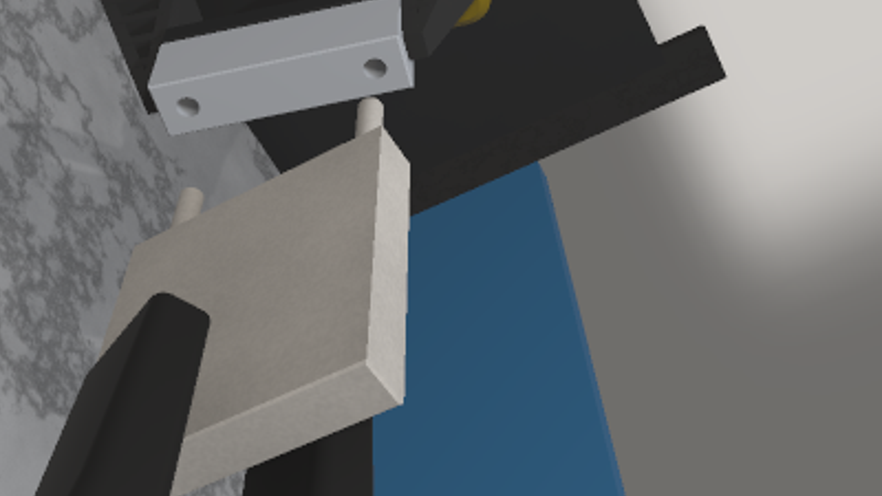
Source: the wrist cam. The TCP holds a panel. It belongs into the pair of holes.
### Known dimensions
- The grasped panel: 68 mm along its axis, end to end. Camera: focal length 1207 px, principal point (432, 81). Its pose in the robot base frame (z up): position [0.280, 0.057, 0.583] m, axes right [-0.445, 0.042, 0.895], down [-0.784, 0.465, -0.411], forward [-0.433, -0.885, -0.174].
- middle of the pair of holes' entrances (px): (280, 88)
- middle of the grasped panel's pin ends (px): (279, 151)
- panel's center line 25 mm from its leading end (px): (262, 242)
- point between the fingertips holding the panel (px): (229, 393)
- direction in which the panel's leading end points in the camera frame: [0.00, -0.52, 0.85]
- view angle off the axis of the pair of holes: 34°
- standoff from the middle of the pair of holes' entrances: 0.024 m
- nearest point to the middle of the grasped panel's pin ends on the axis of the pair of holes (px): (268, 163)
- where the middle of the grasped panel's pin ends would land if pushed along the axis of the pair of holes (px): (290, 77)
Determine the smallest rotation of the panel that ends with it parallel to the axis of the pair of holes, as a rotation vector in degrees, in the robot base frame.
[0, 0, 2]
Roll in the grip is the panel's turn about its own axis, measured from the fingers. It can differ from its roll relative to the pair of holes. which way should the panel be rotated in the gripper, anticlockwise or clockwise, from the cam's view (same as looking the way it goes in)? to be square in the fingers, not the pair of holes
anticlockwise
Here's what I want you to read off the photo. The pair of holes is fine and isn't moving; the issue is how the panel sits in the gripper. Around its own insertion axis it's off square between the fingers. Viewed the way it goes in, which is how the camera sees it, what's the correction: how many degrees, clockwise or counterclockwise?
23 degrees counterclockwise
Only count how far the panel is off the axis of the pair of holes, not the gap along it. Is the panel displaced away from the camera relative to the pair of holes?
No
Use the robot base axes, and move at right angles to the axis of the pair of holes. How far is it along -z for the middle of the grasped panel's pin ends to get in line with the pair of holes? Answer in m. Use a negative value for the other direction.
0.003
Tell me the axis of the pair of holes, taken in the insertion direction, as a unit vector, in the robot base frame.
[0.07, -1.00, 0.06]
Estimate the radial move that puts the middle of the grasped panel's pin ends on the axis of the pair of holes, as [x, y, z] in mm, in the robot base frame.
[-1.4, -0.3, -3.0]
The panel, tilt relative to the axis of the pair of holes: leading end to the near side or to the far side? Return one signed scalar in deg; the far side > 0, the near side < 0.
1
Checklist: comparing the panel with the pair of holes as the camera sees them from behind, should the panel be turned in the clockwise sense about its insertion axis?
Yes
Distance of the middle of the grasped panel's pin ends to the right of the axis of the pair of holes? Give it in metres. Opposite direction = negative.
0.002
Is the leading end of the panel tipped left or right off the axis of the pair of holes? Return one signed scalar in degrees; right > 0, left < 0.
1
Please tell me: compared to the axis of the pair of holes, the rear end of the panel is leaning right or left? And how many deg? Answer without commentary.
1° left
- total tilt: 2°
